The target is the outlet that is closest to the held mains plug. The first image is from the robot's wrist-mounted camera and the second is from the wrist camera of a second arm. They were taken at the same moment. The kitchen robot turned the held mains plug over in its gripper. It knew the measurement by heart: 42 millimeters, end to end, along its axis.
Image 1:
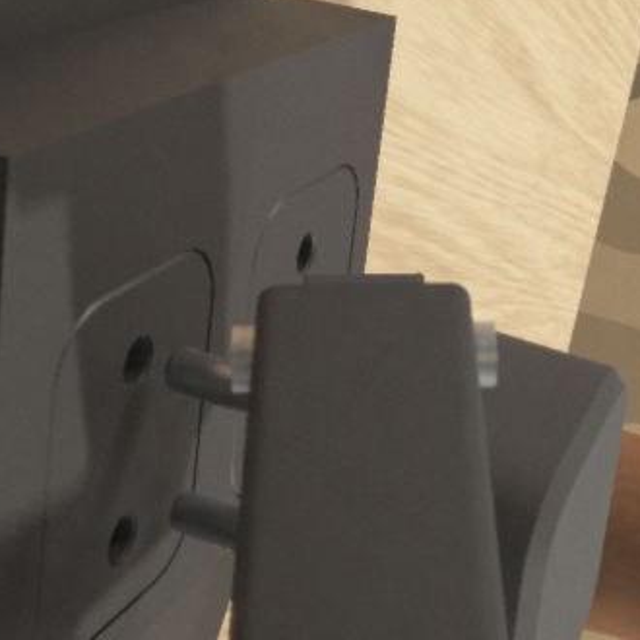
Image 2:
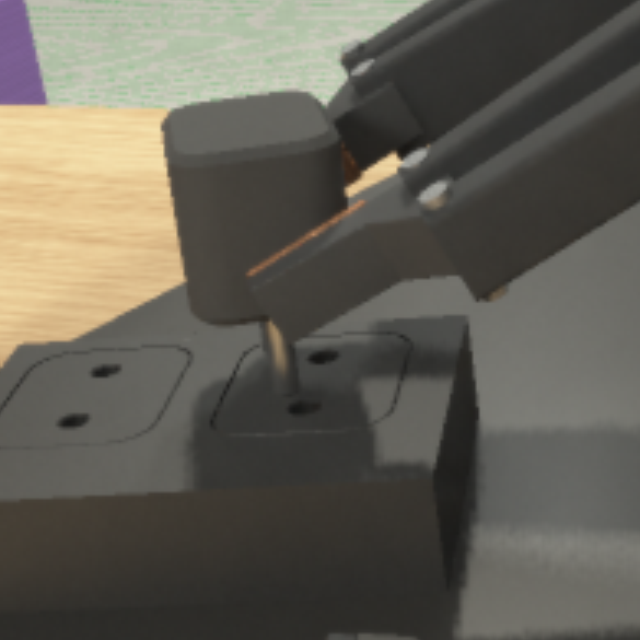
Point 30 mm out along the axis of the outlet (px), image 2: [286, 210]
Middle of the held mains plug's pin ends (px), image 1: [175, 439]

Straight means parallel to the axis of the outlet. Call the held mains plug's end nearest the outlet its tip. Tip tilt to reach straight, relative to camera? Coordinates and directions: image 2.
2° away from the camera.

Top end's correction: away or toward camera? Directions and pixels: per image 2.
toward
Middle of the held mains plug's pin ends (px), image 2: [281, 371]
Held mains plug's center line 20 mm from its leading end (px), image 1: [356, 502]
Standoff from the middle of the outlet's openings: 2 mm
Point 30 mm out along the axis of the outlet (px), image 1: [416, 536]
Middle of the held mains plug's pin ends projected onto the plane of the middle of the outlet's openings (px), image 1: [157, 434]
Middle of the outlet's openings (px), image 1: [130, 452]

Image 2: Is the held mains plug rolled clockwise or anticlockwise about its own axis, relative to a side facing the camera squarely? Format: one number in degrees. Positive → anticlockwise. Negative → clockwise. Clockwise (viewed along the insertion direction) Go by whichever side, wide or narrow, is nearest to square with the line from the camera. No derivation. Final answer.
2
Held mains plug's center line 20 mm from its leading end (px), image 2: [265, 256]
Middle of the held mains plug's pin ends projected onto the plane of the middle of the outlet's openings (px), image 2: [283, 382]

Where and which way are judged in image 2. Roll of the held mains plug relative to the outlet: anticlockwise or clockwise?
Anticlockwise

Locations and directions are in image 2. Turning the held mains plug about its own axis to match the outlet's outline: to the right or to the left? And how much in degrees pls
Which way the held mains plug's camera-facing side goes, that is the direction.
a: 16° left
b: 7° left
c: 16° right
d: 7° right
a

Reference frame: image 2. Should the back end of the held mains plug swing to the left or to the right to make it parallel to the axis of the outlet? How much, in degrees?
1° left

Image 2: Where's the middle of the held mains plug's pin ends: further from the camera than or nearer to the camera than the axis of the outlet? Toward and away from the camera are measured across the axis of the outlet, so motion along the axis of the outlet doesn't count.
Further
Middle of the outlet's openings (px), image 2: [314, 381]

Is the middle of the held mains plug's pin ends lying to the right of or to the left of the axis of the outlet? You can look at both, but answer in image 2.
Left
